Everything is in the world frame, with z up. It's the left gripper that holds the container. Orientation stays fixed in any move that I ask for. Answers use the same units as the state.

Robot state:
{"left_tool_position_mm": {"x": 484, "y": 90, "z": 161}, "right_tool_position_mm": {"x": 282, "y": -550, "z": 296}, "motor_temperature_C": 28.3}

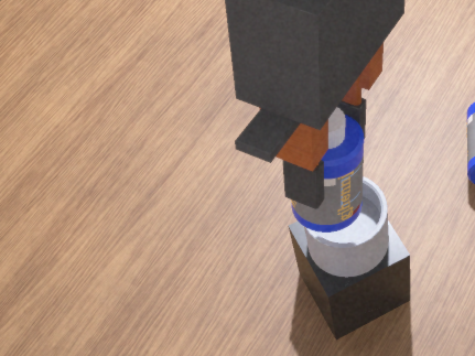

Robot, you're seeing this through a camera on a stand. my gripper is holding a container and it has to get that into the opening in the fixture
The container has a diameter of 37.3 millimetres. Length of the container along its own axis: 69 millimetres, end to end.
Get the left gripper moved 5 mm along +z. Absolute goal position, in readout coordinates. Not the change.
{"x": 484, "y": 90, "z": 166}
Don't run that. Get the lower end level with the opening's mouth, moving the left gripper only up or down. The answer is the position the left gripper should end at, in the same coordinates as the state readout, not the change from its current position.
{"x": 484, "y": 90, "z": 134}
